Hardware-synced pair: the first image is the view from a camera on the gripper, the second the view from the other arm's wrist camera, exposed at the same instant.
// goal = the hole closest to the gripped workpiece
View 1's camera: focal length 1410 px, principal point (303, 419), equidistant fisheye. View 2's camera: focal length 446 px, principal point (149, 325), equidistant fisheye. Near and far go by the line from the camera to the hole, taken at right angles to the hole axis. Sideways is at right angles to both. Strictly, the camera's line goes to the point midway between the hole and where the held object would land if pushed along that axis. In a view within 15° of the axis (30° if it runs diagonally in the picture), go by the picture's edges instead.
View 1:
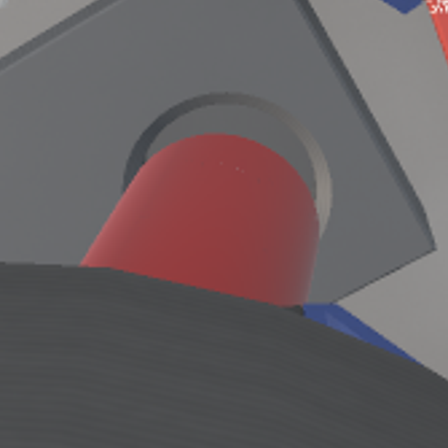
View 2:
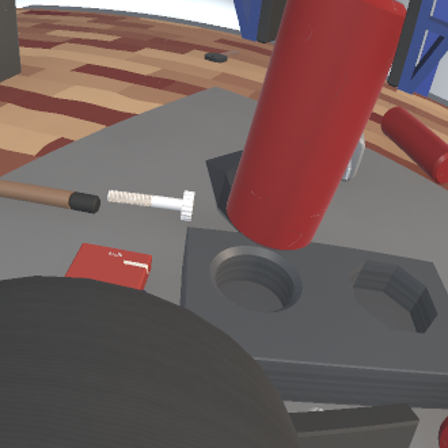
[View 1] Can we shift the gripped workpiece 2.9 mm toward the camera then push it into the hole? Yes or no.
No. That move goes the wrong way. Tilt the gripped workpiece's back end 5° right, pivoting on its tip. Shift the gripped workpiece 2.9 mm away from the camera. Then guide it straight in.
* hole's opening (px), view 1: (226, 195)
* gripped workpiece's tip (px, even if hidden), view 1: (221, 224)
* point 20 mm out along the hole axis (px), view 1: (221, 244)
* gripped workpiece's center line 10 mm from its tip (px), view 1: (210, 254)
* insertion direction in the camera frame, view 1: [-0.02, -0.45, 0.90]
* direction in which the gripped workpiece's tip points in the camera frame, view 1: [0.08, -0.46, 0.89]
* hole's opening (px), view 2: (256, 276)
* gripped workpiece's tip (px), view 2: (268, 223)
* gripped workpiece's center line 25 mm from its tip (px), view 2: (300, 141)
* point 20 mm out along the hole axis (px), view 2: (272, 222)
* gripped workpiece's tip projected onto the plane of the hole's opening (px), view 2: (252, 282)
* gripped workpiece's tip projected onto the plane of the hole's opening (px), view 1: (227, 174)
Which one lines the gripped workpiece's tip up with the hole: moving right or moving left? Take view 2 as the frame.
right
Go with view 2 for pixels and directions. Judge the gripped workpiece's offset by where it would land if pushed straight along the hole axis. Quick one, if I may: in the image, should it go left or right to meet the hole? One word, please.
right
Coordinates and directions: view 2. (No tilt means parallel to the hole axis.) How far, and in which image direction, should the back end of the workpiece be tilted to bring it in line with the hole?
6° to the left
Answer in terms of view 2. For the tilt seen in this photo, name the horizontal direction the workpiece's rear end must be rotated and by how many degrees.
Left, 6°
